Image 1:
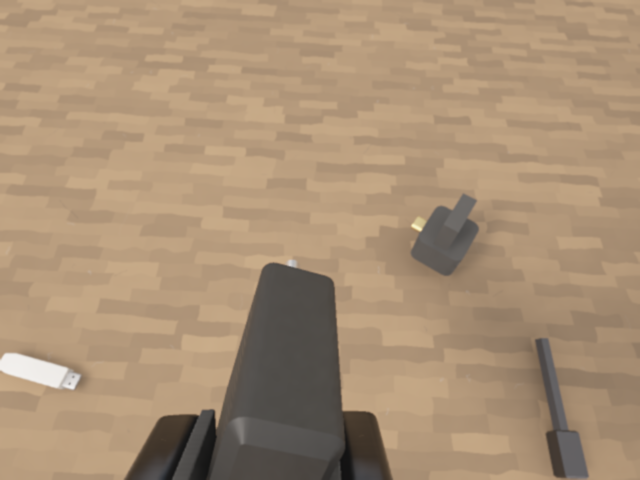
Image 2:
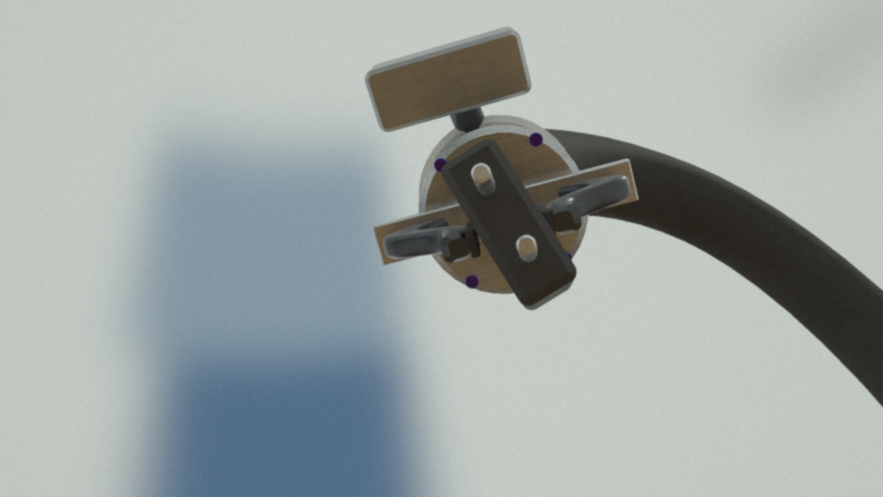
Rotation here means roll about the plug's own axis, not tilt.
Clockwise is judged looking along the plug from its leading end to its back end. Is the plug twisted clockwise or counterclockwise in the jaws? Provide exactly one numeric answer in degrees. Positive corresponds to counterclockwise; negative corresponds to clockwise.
17
